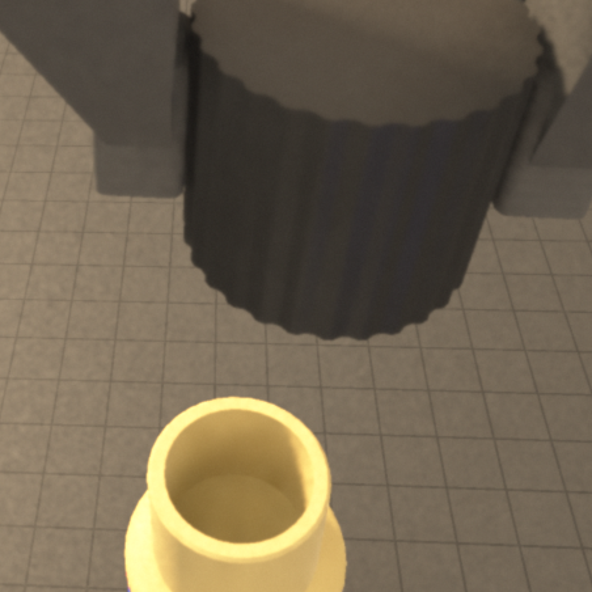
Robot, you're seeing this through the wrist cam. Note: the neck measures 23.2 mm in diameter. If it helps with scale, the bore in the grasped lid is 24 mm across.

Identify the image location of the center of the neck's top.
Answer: (238, 472)
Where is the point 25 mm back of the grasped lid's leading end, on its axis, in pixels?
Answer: (361, 24)
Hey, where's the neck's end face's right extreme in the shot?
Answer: (327, 484)
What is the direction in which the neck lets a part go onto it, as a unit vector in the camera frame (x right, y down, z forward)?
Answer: [0.03, 0.73, 0.68]
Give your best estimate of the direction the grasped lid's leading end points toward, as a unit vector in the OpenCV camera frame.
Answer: [-0.01, 0.73, 0.69]
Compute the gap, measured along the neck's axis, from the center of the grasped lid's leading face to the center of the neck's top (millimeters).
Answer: 36.5 mm
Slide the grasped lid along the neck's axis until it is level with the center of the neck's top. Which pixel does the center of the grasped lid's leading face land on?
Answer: (298, 423)
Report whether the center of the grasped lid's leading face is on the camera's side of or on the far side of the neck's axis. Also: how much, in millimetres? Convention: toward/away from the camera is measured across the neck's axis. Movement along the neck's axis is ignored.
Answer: Far side, 8.2 mm
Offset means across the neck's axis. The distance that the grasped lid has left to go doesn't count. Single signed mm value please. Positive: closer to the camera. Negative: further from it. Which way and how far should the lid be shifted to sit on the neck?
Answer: 8.2
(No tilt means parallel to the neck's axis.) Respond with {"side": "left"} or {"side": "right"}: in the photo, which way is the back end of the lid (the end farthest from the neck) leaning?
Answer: {"side": "right"}
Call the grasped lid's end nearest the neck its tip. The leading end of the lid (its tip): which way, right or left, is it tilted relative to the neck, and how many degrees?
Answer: Left, 2°
